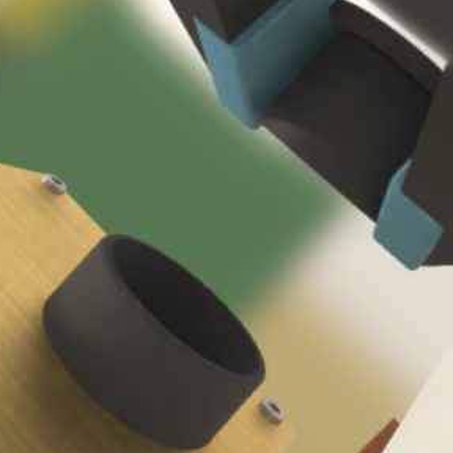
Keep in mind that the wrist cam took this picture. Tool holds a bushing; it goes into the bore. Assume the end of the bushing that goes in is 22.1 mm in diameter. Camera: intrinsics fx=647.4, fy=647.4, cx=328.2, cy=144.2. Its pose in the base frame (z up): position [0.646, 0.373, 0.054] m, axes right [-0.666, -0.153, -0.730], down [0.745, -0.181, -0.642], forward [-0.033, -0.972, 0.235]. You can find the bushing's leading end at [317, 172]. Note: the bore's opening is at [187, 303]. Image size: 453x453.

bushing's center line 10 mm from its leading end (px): [364, 118]
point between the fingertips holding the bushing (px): [353, 138]
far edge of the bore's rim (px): [204, 286]
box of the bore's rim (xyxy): [110, 239, 259, 374]
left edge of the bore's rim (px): [116, 240]
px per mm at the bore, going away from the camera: 2.3
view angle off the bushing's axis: 90°
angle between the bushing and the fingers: 75°
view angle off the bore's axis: 74°
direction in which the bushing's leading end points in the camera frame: [-0.66, 0.75, -0.04]
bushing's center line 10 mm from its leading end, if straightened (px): [365, 119]
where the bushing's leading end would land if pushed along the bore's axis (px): [201, 301]
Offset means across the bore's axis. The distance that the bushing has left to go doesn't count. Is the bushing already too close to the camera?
No
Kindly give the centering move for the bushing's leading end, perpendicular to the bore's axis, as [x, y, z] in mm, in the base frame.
[0.0, 5.2, 0.0]
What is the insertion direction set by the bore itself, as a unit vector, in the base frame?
[1.00, 0.00, 0.00]
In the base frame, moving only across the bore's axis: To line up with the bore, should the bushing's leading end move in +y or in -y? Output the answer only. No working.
+y
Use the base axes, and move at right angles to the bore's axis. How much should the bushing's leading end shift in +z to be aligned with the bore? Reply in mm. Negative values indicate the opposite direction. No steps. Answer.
0
